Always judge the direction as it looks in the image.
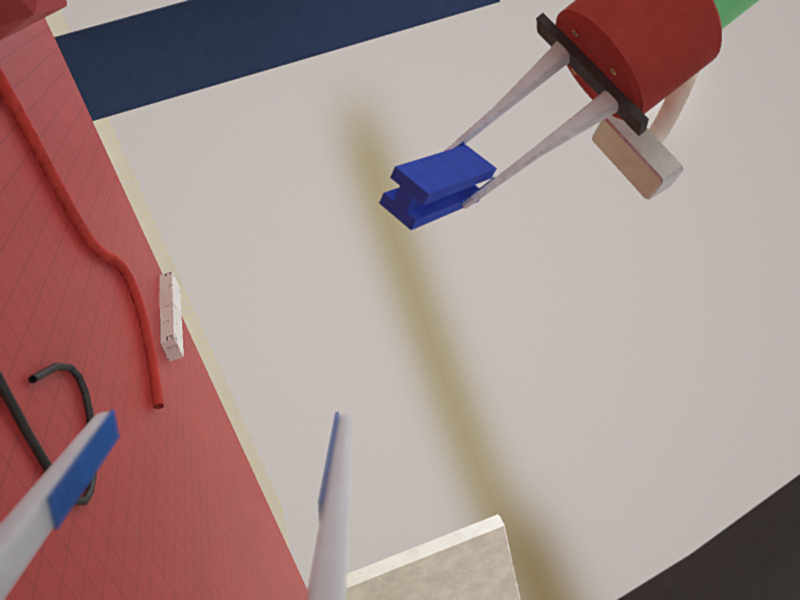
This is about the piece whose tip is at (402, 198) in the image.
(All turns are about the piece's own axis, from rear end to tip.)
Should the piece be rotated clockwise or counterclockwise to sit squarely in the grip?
Clockwise
